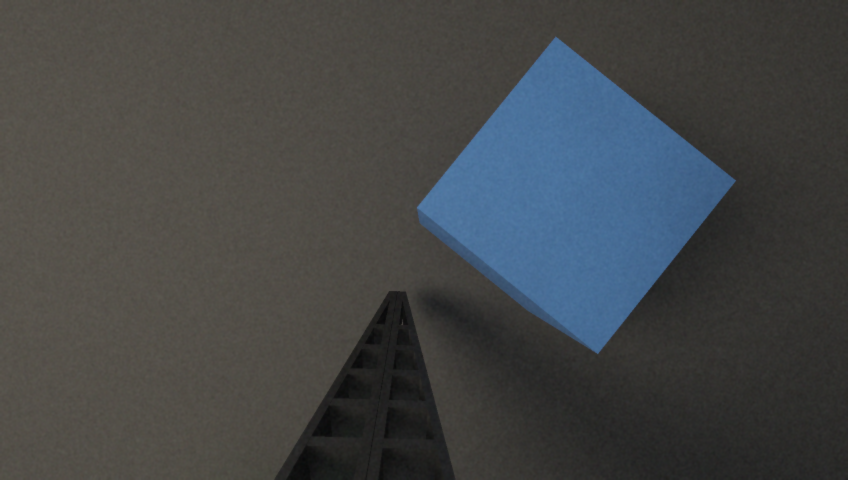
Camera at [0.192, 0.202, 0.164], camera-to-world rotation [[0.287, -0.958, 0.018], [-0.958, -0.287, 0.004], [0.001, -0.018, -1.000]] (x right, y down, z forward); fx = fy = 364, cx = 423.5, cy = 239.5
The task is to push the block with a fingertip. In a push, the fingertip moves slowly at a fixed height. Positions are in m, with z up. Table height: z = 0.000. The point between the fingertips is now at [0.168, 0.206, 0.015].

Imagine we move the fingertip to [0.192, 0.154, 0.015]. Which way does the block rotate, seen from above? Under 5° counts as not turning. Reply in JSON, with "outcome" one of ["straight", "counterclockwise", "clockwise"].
{"outcome": "counterclockwise"}

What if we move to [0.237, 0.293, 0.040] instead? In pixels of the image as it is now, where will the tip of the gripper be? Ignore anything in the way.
[206, 45]

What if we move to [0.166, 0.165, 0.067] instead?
[530, 383]

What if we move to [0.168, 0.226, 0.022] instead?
[348, 288]
